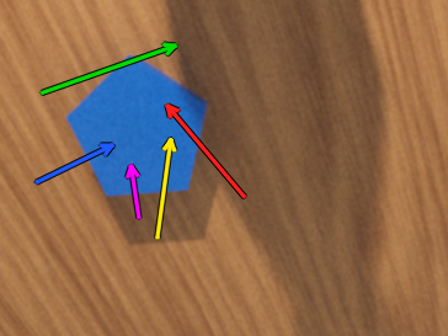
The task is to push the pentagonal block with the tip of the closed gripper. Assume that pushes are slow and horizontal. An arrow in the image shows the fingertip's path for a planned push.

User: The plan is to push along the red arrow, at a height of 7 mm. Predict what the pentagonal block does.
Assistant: It slides, and turns counterclockwise by about 25° (seen from above).
